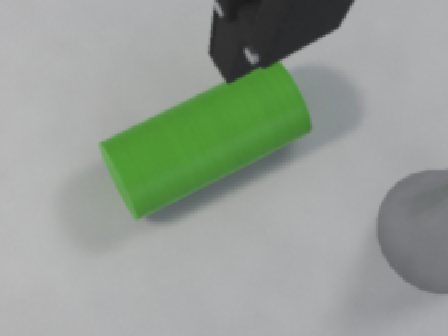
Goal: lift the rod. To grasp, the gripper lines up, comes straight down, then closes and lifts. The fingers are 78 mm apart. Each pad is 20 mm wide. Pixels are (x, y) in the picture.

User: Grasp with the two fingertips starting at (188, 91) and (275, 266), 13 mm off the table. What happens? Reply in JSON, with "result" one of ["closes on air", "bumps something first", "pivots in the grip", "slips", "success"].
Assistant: {"result": "success"}
